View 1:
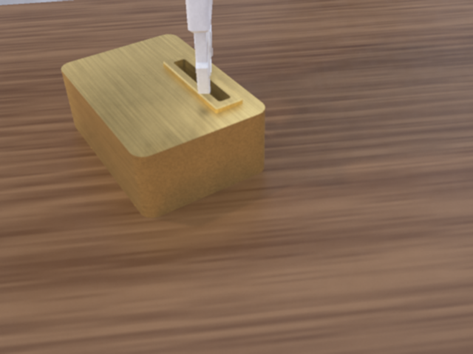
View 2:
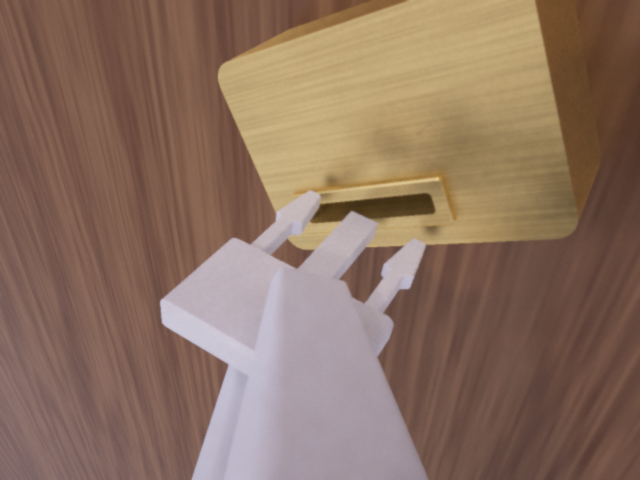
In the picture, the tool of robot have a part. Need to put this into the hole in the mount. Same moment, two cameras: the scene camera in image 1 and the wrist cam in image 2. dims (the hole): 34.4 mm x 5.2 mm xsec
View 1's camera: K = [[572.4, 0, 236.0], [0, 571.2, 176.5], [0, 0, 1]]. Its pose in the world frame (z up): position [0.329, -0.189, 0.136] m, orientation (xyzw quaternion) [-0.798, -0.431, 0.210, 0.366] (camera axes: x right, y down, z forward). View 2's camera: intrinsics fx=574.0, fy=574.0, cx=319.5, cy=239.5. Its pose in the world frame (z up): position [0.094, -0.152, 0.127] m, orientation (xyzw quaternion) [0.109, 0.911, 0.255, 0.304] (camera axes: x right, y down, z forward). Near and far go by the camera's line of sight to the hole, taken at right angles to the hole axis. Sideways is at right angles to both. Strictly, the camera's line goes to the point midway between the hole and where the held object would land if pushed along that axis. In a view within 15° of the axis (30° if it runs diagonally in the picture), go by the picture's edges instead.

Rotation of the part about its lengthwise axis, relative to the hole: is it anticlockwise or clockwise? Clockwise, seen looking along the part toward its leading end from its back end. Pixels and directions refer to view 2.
Clockwise

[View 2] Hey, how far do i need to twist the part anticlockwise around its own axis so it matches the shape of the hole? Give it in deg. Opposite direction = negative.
33

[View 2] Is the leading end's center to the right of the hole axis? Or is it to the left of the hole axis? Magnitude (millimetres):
1.8 mm right

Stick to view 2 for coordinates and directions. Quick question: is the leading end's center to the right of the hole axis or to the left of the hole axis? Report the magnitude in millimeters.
1.8 mm right

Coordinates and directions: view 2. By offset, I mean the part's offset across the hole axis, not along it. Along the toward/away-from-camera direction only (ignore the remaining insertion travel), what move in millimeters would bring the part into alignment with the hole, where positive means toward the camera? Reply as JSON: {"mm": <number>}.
{"mm": 1.3}

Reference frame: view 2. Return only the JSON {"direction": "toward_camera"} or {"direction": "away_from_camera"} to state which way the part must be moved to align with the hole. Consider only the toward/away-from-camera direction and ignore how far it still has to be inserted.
{"direction": "toward_camera"}

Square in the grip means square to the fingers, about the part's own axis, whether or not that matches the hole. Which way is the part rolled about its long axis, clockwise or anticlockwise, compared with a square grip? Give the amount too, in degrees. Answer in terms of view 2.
18° anticlockwise

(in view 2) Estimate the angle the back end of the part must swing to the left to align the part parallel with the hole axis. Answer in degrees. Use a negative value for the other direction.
0

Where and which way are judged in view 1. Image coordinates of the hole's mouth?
(200, 79)

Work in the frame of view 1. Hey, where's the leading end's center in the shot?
(205, 72)

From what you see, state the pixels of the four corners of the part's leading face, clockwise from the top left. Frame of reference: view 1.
(201, 52), (212, 52), (209, 93), (198, 93)

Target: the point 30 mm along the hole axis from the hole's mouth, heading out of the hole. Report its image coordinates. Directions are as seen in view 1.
(195, 0)

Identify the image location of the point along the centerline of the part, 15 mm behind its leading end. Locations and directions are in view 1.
(203, 34)

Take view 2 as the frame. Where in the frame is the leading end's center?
(363, 222)

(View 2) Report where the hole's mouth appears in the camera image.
(364, 209)

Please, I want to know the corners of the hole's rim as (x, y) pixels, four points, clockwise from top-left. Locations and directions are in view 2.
(302, 205), (430, 192), (437, 214), (310, 223)

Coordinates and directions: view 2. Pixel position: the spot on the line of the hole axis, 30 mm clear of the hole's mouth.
(295, 286)

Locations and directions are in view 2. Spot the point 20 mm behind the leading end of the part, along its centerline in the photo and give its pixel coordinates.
(319, 272)

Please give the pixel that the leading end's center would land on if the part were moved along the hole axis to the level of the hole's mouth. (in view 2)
(368, 217)

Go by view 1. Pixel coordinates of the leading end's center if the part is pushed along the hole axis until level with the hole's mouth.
(206, 77)
